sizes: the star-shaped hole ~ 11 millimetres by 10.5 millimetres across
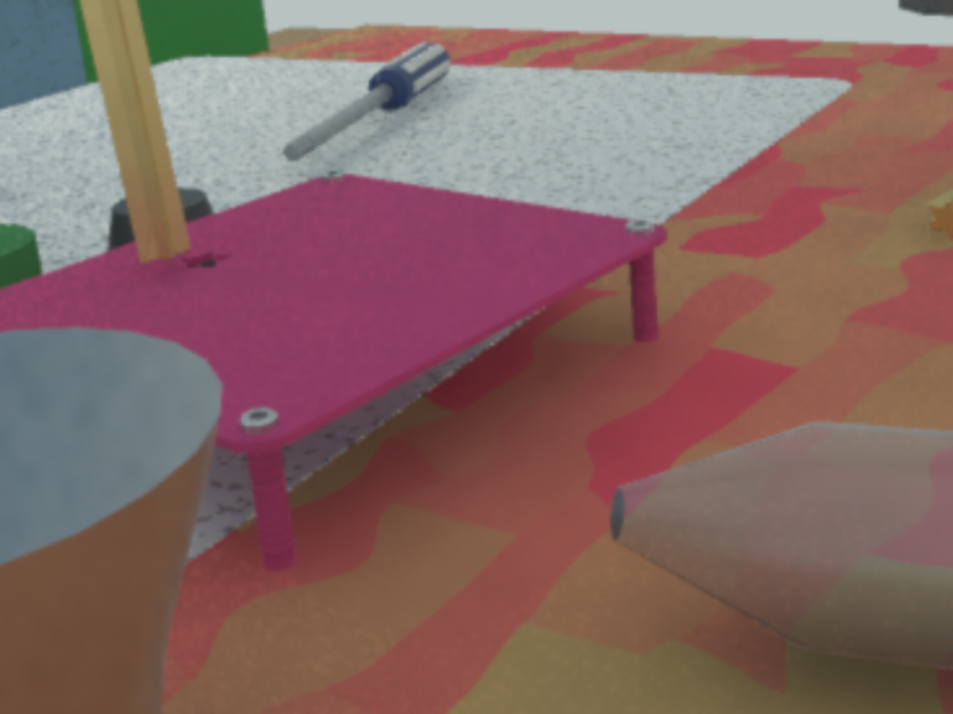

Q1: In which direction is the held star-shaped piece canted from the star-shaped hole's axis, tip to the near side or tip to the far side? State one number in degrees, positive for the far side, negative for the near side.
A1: -4.2

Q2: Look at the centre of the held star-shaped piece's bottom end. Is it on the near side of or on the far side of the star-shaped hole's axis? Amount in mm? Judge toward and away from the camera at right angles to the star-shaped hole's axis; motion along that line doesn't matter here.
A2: 2 mm to the near side

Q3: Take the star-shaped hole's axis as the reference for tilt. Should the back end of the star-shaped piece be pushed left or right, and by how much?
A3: Right, 3.2°

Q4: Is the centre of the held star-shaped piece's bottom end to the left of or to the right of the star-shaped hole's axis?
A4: left

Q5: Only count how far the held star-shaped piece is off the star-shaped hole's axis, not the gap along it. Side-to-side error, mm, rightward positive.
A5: -7 mm

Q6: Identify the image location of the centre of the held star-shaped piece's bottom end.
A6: [163, 255]

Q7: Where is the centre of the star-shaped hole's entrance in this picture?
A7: [203, 260]

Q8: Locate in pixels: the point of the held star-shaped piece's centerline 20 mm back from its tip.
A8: [141, 156]

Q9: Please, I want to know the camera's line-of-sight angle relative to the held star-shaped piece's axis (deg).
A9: 76.9

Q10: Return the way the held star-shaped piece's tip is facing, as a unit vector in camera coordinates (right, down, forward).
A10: [0.16, 0.96, 0.23]

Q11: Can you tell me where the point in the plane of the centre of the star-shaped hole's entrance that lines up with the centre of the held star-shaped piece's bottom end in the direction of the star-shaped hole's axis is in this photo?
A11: [165, 269]
